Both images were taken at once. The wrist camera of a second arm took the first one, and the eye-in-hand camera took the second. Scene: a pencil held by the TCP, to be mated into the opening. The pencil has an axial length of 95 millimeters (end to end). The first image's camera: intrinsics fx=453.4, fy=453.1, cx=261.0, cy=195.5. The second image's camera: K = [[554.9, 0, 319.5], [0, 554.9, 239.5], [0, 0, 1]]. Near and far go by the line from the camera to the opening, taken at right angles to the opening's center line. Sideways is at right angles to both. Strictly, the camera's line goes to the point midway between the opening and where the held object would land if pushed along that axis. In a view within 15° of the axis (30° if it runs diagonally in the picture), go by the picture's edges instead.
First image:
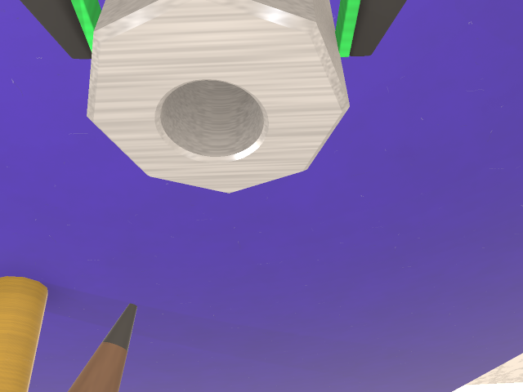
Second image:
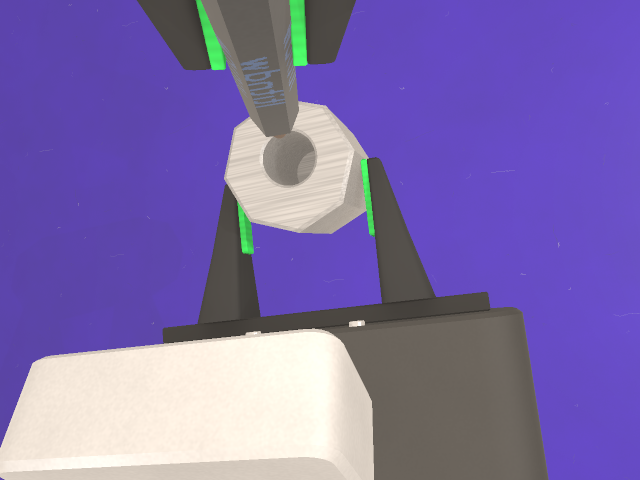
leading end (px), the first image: [133, 305]
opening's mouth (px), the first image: [212, 125]
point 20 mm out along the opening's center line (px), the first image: [204, 221]
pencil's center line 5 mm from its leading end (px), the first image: [116, 343]
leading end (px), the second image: [280, 137]
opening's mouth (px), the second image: [288, 157]
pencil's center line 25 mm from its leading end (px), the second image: [274, 110]
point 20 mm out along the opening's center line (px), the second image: [267, 148]
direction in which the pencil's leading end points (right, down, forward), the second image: [-0.01, 0.05, 1.00]
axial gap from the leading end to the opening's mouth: 33 mm
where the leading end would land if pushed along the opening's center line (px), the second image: [312, 155]
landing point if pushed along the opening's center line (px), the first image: [164, 122]
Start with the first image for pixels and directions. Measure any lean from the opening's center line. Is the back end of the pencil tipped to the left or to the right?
left
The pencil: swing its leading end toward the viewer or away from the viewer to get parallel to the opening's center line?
away
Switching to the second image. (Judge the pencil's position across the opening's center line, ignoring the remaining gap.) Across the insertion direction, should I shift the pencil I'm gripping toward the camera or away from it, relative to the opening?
I should shift it away from the camera.
